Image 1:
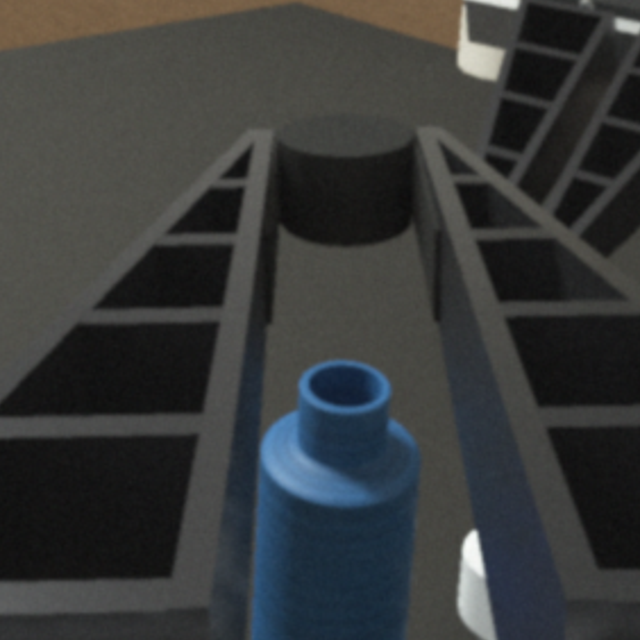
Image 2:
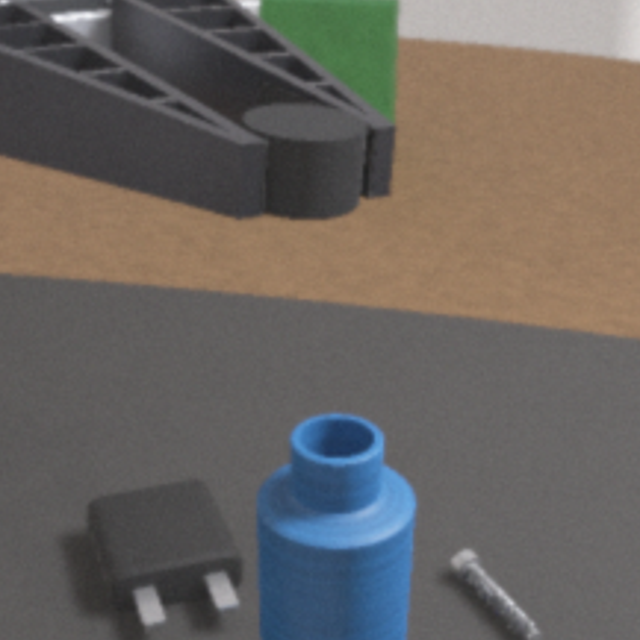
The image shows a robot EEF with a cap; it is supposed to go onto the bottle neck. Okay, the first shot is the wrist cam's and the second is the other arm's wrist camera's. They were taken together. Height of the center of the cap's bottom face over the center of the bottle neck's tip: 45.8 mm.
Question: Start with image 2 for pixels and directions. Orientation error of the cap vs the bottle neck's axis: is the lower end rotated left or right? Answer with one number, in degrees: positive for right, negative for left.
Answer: -4

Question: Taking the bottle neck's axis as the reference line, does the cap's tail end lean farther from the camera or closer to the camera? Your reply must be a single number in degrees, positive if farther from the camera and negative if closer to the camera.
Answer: 1

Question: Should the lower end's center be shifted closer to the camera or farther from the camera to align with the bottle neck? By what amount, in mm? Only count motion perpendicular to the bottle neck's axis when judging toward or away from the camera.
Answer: closer, 18 mm

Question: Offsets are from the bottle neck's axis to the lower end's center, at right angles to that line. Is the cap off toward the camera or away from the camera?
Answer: away from the camera

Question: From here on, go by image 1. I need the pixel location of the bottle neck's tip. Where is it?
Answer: (345, 385)

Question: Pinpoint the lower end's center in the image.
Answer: (346, 219)

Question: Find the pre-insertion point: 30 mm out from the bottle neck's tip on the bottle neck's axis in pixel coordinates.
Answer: (354, 252)

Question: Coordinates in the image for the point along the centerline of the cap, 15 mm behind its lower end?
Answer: (345, 141)

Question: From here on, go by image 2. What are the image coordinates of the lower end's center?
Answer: (298, 198)

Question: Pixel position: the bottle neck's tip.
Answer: (337, 437)

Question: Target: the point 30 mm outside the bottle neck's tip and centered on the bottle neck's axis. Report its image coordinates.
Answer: (339, 307)

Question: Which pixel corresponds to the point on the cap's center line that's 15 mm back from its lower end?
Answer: (304, 128)

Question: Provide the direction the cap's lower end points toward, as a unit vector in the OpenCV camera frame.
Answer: [-0.08, 0.81, 0.57]

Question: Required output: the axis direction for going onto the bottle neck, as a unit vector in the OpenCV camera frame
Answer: [-0.01, 0.81, 0.58]

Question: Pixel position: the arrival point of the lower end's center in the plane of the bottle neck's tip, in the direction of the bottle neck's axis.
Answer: (298, 393)

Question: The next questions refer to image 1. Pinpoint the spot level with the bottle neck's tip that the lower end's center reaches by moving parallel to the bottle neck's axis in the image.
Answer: (331, 441)

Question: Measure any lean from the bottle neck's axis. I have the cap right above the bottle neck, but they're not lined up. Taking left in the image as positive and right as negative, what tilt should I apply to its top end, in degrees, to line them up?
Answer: -4°

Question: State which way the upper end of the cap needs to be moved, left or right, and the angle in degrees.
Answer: Right, 4 degrees
